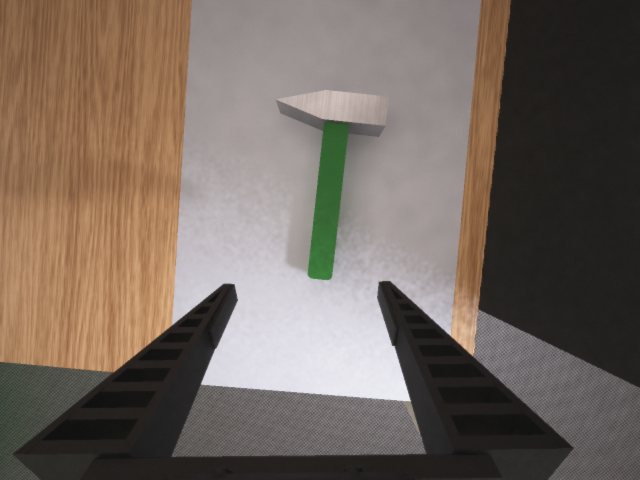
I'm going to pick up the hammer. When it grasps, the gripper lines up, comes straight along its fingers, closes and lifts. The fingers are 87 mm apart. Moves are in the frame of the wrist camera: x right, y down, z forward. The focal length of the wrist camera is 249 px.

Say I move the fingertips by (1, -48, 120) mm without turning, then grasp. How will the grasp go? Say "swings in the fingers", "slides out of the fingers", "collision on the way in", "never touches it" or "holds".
swings in the fingers

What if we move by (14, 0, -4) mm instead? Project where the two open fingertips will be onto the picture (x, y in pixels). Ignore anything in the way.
(257, 293) and (402, 290)

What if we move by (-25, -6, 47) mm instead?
(224, 272) and (332, 270)

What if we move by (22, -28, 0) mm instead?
(272, 247) and (413, 244)

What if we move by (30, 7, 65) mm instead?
(295, 284) and (394, 283)
